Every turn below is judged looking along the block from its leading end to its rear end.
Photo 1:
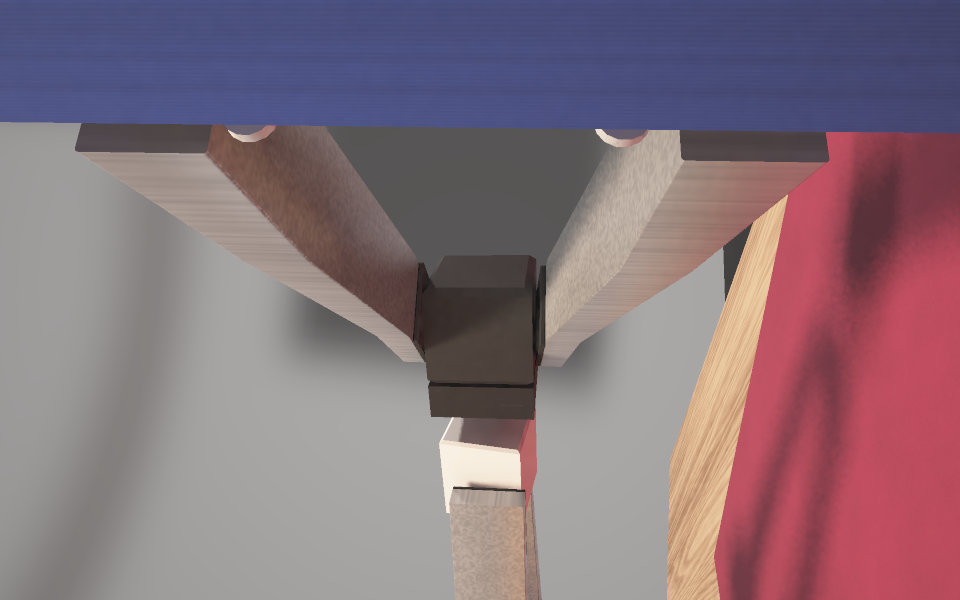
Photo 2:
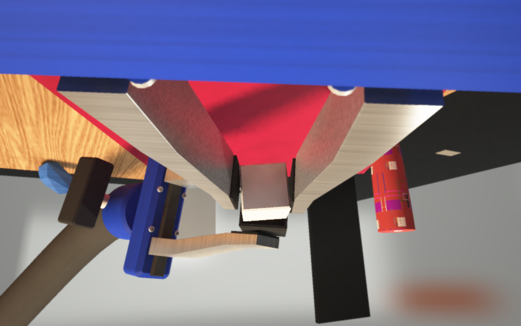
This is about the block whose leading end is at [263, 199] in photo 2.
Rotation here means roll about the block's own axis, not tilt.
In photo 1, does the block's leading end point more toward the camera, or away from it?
toward

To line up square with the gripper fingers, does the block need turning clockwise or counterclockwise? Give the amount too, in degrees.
8 deg counterclockwise

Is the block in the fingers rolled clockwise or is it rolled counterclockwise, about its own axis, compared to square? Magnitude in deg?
8 deg clockwise
